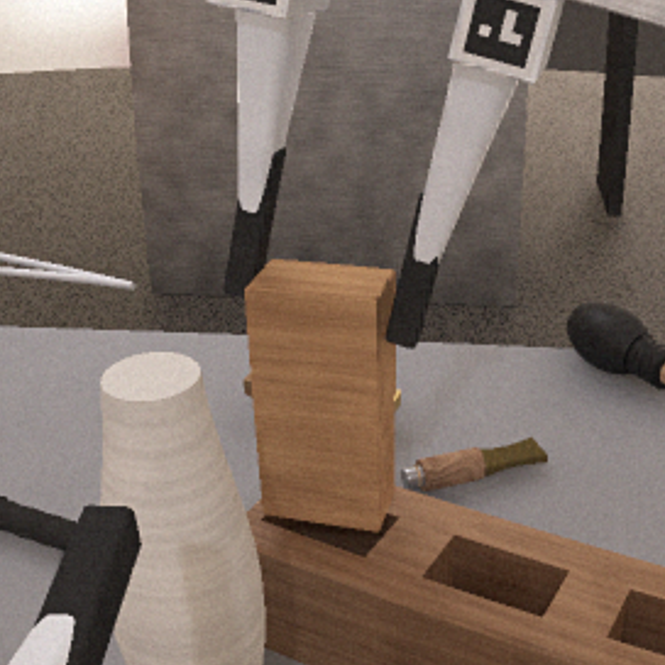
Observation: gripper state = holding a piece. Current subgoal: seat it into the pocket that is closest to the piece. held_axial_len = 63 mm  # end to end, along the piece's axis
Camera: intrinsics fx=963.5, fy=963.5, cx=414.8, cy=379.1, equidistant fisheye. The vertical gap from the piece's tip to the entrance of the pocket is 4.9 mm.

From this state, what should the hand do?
Turn the piece 14.8° clockwise, as seen from its rear end. Then slide it straight in.

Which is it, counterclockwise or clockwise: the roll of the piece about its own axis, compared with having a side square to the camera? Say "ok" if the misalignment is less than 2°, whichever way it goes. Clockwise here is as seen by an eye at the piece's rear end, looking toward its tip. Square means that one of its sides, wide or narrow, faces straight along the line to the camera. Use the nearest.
clockwise
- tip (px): [330, 504]
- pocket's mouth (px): [329, 518]
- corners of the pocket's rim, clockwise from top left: [260, 519], [298, 483], [399, 517], [364, 557]
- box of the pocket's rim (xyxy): [260, 483, 399, 557]
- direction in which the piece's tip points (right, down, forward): [-0.01, 0.87, 0.49]
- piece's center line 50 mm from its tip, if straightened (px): [322, 328]
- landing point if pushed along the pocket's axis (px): [330, 519]
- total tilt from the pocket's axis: 0.0°
